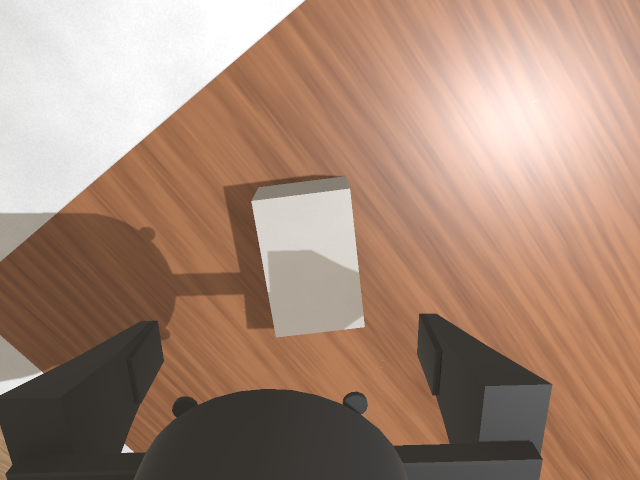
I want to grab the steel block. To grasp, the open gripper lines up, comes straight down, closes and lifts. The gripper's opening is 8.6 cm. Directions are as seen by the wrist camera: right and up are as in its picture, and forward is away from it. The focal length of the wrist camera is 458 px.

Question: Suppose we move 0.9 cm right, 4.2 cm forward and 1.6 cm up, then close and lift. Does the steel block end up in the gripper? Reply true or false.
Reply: true

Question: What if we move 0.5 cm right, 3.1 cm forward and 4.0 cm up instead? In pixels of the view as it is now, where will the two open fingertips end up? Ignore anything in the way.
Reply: (199, 224) and (412, 218)
